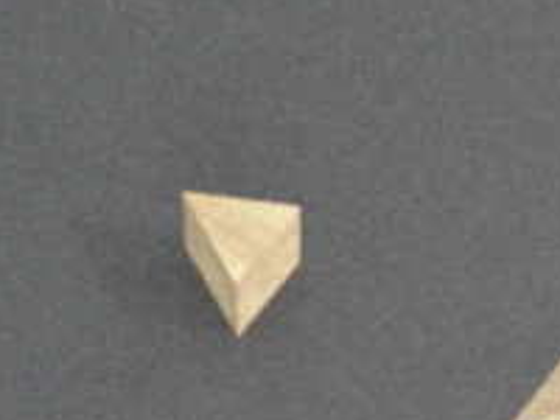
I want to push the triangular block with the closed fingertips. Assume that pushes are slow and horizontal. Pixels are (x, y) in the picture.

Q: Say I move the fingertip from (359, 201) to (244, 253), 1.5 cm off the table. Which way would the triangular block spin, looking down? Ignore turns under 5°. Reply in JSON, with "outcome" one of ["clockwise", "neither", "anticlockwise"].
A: {"outcome": "clockwise"}
